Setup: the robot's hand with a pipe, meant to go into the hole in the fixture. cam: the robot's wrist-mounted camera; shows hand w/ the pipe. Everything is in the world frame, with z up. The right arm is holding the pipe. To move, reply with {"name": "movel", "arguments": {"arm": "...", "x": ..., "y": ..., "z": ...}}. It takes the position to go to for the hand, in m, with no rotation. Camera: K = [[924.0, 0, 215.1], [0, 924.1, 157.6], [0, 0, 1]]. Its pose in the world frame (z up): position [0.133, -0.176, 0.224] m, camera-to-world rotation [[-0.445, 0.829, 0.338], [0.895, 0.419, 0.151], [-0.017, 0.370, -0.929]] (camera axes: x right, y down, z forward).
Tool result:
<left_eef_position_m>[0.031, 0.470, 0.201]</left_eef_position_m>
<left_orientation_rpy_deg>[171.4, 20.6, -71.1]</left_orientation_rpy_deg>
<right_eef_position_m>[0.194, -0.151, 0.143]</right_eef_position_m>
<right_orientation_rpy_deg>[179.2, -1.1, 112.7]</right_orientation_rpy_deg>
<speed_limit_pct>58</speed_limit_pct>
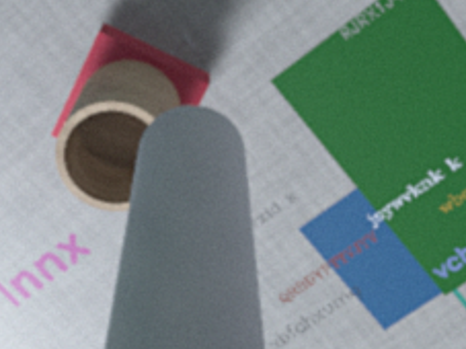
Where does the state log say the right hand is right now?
[0.194, -0.151, 0.143]

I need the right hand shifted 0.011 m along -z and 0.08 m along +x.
{"name": "movel", "arguments": {"arm": "right", "x": 0.274, "y": -0.151, "z": 0.132}}
